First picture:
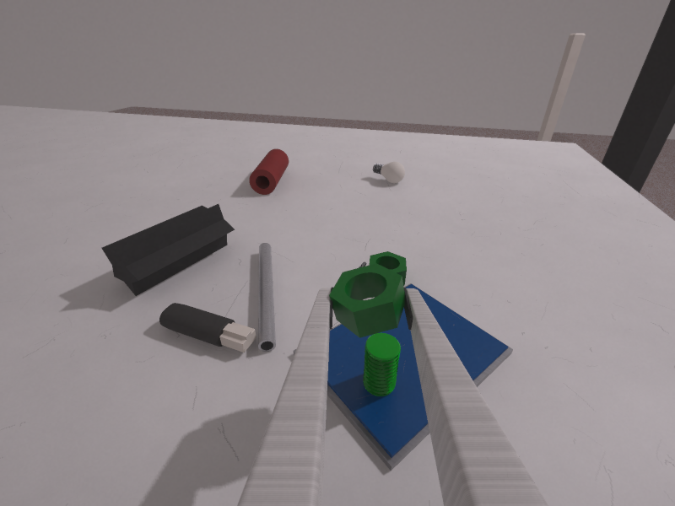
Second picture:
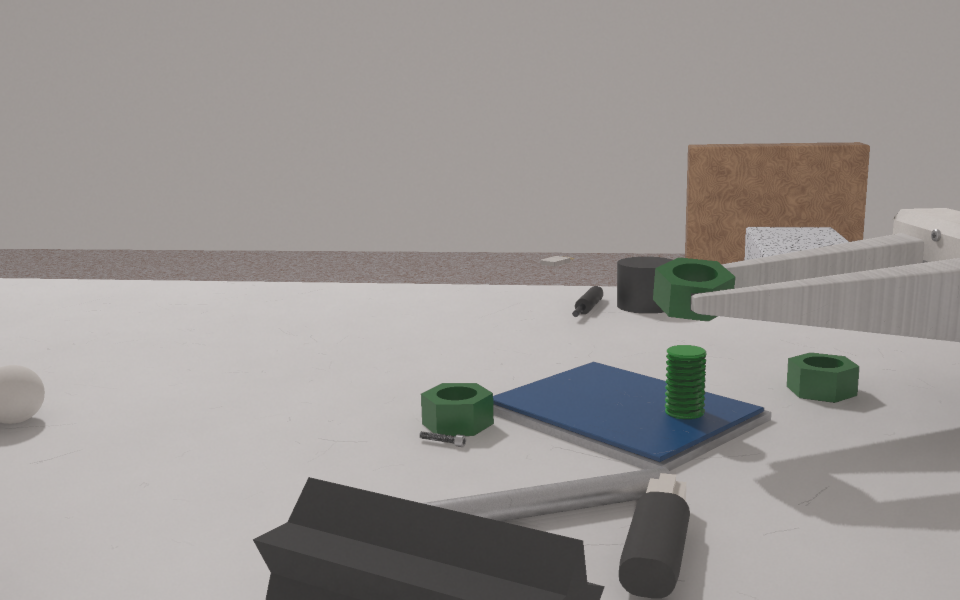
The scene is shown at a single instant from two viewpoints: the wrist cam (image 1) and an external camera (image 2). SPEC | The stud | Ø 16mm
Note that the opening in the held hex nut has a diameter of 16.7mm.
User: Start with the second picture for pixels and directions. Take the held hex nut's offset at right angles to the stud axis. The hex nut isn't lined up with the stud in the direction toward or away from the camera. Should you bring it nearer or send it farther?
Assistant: Farther
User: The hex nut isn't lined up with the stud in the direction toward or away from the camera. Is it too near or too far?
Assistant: Too near
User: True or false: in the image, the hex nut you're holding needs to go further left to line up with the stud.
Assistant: True
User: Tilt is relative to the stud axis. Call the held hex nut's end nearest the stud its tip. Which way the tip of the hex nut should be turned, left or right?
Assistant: It should be turned to the right.
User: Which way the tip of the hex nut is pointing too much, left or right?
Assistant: It points too much to the left.
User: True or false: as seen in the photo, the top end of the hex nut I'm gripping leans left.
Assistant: False
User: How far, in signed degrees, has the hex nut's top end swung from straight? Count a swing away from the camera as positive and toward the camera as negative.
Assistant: -12°
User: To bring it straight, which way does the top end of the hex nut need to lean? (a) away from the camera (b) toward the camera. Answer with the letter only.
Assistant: a
